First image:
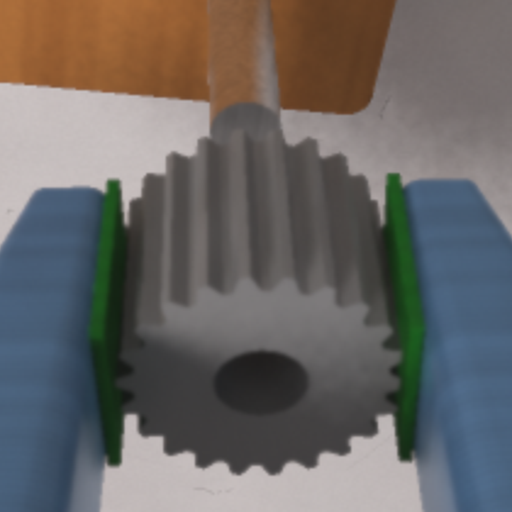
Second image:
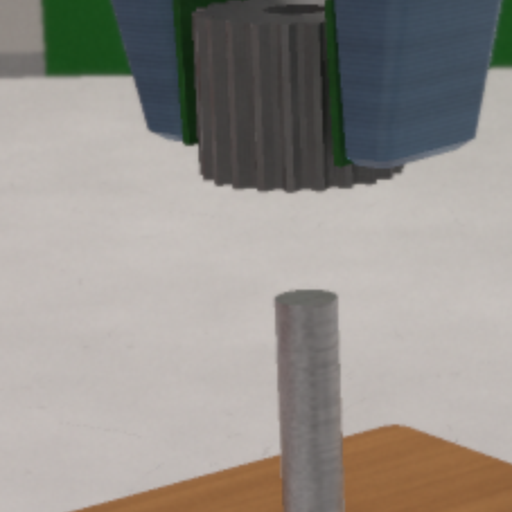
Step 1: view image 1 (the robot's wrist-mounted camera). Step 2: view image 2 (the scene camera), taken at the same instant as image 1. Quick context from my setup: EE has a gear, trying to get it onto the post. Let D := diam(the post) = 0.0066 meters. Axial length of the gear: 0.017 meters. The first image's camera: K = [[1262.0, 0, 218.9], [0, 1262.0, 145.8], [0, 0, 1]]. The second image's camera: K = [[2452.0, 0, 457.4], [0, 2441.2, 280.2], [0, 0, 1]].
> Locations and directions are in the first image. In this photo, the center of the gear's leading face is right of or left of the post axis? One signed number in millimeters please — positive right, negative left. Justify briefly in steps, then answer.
Leading end at (252, 230), post at (246, 131)
Gap along the axis ≈ 13.5 mm
Pushed straight on, it lands at (247, 131)
Its miss has a component of 1.3 px right
Scale that way ≈ 11.0 px/mm
Offset = 1.3 / 11.0 = 0.1 mm
So: +0.1
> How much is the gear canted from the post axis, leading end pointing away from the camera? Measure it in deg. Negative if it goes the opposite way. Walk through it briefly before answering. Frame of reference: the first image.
Leading end at (252, 230)
10 mm back along its center line: (257, 317)
If it were straight, that would be at (257, 317)
The difference has a component of 0.3 px towards the camera
At about 9.28 px/mm, that's 0.3 / 9.28 = 0.0 mm
Its tail end leans asin(0.0 / 10) = 0° that way
So: 0
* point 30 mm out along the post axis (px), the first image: (259, 382)
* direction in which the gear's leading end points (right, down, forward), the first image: [-0.01, -0.61, 0.79]
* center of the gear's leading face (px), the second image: (302, 170)
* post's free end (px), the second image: (306, 297)
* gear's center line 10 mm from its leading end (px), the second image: (298, 74)
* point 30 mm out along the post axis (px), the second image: (295, 11)
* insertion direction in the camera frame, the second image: [0.02, 0.97, 0.25]
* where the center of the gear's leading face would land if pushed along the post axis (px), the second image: (306, 297)
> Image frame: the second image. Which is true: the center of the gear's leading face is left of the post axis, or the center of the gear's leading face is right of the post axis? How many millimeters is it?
0.1 mm right
